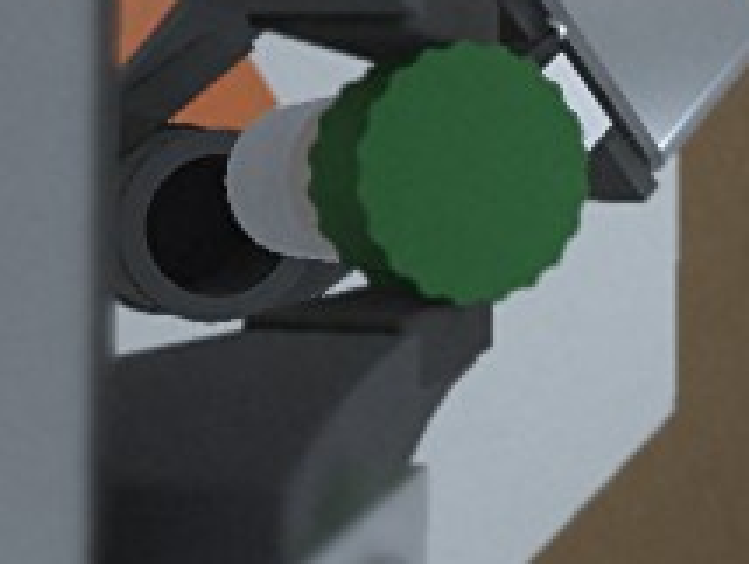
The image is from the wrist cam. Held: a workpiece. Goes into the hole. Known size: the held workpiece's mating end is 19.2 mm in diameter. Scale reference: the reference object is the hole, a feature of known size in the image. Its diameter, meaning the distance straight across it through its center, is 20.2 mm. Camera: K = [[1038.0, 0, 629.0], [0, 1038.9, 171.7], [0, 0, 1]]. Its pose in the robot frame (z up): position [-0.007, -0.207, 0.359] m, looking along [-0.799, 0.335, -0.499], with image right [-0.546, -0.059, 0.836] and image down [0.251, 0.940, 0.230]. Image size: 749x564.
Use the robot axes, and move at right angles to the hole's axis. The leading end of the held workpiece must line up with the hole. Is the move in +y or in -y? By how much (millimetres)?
+y, 6 mm
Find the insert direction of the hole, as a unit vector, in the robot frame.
[-0.29, 0.29, -0.91]
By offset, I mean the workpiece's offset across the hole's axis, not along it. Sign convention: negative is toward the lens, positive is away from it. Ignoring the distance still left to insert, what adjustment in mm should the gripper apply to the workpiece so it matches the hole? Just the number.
-3
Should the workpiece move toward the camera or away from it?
toward
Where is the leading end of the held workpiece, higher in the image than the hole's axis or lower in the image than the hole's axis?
higher
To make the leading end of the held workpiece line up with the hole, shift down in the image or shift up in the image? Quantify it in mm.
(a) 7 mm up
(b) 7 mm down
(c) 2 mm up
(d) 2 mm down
b
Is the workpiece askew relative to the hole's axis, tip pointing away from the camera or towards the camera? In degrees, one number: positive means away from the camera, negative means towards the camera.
1.6
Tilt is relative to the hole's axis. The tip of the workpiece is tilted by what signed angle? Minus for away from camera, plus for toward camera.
-1.6°
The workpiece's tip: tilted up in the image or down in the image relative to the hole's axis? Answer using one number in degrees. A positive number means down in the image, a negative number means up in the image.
1.3
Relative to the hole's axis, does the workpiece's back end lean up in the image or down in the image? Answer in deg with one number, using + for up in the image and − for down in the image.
1.3
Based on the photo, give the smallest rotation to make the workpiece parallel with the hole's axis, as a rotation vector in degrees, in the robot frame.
[-2, -1, 0]
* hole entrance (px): (222, 225)
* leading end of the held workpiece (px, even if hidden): (302, 180)
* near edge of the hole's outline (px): (145, 219)
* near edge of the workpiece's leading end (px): (232, 173)
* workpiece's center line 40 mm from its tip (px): (449, 174)
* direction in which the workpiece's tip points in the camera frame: [-0.60, 0.02, 0.80]
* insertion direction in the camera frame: [-0.62, 0.00, 0.78]
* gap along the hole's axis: 22 mm
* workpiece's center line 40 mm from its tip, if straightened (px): (458, 184)
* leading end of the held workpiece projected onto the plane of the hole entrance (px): (245, 178)
